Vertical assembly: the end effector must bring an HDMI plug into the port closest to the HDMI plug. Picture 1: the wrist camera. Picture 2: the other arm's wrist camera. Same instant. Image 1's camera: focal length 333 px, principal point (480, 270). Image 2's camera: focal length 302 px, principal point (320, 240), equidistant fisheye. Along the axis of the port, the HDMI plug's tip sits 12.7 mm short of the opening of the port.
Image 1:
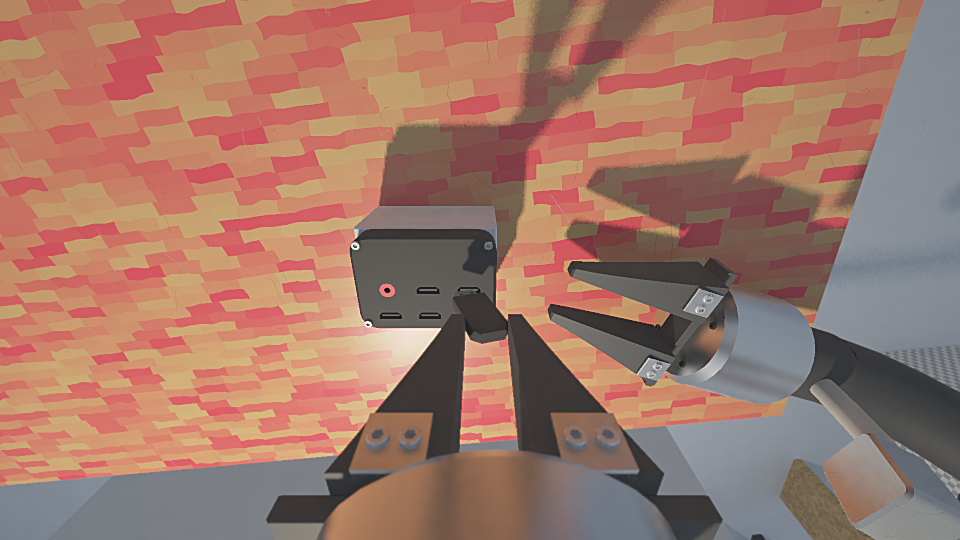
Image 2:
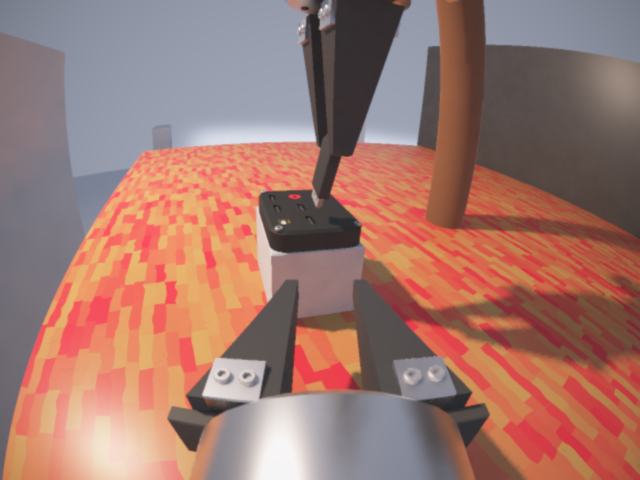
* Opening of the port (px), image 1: (468, 290)
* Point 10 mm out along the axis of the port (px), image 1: (468, 298)
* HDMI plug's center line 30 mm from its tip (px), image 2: (327, 164)
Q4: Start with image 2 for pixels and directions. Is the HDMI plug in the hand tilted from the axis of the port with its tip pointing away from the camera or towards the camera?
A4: Away
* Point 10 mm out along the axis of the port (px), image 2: (311, 206)
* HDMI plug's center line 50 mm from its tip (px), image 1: (493, 336)
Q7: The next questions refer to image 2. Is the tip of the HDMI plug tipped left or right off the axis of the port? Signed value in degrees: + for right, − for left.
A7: -9.3
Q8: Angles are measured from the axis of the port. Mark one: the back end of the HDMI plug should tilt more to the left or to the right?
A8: left
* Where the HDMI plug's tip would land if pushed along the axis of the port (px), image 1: (465, 284)
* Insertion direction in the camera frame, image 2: [-0.07, 0.89, 0.44]
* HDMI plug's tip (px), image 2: (316, 201)
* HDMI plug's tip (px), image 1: (464, 294)
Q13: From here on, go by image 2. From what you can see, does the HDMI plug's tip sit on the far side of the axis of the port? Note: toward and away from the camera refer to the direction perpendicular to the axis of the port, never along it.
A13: Yes
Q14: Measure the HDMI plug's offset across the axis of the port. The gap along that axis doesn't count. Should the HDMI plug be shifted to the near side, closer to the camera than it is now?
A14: Yes
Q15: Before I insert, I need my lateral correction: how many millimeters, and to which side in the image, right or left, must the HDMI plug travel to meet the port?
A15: 3.5 mm, left
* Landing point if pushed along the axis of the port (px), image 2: (315, 218)
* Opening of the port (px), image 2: (310, 220)
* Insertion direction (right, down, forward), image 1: [0.00, -0.42, 0.91]
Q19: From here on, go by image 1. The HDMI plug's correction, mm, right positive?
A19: 2.5 mm
